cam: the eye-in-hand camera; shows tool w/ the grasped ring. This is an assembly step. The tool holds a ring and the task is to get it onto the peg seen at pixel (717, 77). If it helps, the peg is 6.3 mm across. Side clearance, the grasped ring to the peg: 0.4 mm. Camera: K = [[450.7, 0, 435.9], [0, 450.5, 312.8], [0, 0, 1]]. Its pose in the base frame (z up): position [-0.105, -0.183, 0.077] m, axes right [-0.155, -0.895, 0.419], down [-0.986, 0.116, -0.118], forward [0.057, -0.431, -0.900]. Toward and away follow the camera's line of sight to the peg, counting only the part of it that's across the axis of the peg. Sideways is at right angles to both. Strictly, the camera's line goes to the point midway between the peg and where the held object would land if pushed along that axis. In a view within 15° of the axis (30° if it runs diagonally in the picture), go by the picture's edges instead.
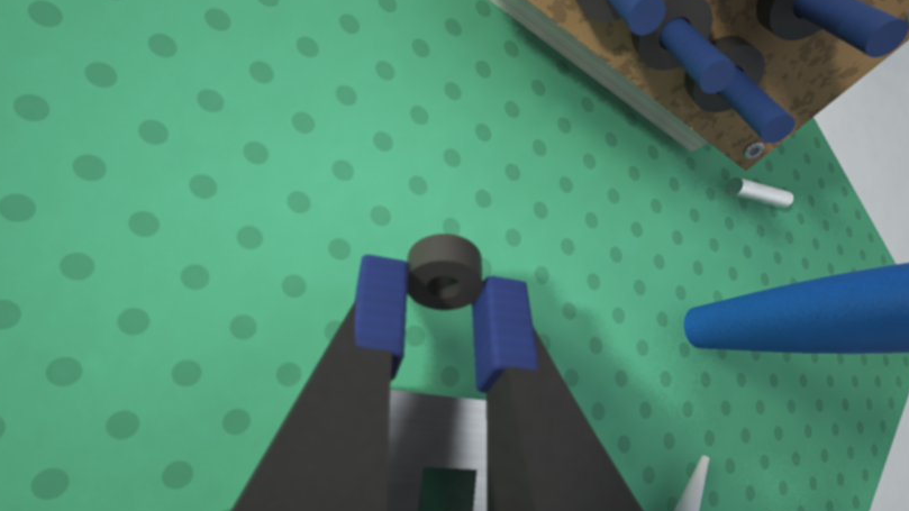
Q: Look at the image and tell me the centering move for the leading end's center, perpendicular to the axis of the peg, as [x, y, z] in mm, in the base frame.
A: [8.9, -39.7, 46.2]
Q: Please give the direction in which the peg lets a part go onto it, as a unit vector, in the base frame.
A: [0.76, -0.42, -0.50]
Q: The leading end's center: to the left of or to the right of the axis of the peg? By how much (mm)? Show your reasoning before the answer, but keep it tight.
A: Leading end at (444, 259), peg at (717, 77)
Gap along the axis ≈ 22.7 mm
Pushed straight on, it lands at (447, 201)
Its miss has a component of 292.1 px left
Scale that way ≈ 4.75 px/mm
Offset = 292.1 / 4.75 = 61.5 mm
Final answer: 61.5 mm left
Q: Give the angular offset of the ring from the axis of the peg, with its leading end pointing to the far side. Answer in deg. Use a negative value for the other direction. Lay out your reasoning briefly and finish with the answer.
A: If it were straight, the ring would be seen about 41° from end-on
It's seen about 47° from end-on
Its back end leans 47 - 41 = 6° to the far side, so its leading end points to the near side
Final answer: -6
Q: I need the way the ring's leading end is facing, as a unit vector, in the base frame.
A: [0.82, -0.37, -0.42]
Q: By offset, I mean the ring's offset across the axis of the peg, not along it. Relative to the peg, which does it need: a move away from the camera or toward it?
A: toward
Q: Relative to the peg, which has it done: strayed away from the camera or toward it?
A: away
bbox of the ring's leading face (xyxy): [407, 232, 481, 283]
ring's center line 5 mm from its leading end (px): (444, 277)
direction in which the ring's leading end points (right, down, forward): [0.03, -0.81, 0.59]
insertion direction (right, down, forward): [0.04, -0.74, 0.68]
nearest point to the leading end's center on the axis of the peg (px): (769, 129)
